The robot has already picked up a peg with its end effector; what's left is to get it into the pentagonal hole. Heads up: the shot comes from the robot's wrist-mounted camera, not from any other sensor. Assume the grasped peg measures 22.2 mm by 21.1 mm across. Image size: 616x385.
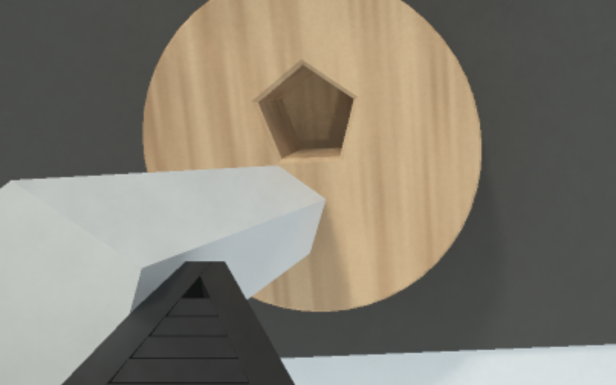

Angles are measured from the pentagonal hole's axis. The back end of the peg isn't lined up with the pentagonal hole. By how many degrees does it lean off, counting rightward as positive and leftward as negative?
+2°
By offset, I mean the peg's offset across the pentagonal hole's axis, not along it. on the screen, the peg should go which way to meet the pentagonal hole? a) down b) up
b
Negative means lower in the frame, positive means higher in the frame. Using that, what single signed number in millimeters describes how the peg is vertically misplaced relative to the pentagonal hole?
-23 mm
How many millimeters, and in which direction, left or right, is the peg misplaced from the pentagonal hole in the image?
7 mm, left
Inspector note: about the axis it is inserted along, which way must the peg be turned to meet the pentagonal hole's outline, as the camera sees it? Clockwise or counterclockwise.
counterclockwise
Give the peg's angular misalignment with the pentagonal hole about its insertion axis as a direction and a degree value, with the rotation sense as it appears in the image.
clockwise 2 deg
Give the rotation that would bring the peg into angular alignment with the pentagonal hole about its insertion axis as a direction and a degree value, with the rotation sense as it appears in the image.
anticlockwise 2 deg
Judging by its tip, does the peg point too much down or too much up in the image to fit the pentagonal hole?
down
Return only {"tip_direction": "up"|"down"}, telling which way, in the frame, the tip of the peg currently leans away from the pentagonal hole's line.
{"tip_direction": "down"}
